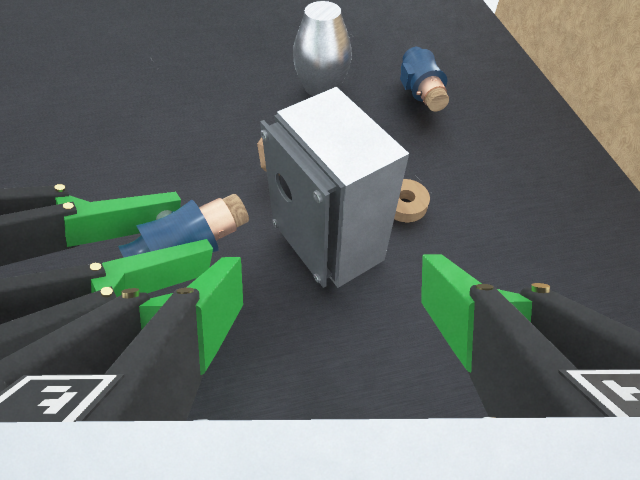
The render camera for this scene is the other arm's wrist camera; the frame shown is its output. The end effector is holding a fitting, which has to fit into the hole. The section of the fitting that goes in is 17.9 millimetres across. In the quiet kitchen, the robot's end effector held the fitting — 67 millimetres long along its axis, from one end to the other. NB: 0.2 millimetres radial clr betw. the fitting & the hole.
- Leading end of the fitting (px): (241, 207)
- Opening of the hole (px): (283, 188)
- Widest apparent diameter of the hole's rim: 32 px
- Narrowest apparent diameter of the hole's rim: 10 px
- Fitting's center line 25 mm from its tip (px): (201, 227)
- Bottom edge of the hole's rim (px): (290, 202)
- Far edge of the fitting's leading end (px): (238, 208)
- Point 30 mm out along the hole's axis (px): (237, 210)
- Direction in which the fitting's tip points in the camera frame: [0.83, -0.46, 0.32]
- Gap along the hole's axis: 26.3 mm
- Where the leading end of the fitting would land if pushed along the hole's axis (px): (281, 188)
